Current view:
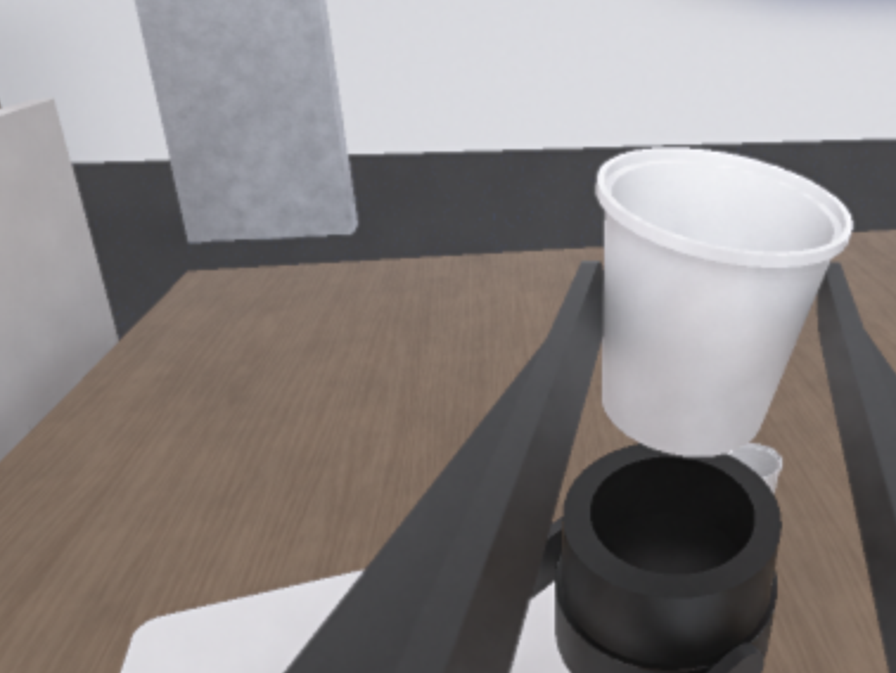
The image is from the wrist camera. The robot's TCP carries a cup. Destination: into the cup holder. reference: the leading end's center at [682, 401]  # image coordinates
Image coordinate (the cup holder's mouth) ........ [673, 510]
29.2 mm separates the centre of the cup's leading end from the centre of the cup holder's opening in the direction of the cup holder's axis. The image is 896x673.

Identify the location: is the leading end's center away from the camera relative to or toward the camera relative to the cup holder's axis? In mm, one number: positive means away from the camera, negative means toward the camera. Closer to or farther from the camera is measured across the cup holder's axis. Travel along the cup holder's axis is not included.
-2.4
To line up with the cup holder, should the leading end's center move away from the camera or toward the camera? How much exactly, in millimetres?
2.4 mm away
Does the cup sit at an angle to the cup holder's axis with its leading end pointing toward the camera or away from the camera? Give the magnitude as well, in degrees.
1° away
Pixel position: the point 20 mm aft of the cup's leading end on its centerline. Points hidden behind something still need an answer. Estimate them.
[701, 311]
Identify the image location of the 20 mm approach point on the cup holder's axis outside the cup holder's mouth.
[680, 433]
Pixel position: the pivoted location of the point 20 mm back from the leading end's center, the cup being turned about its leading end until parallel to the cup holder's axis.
[690, 309]
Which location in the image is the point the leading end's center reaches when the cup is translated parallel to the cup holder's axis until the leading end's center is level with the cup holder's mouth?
[672, 518]
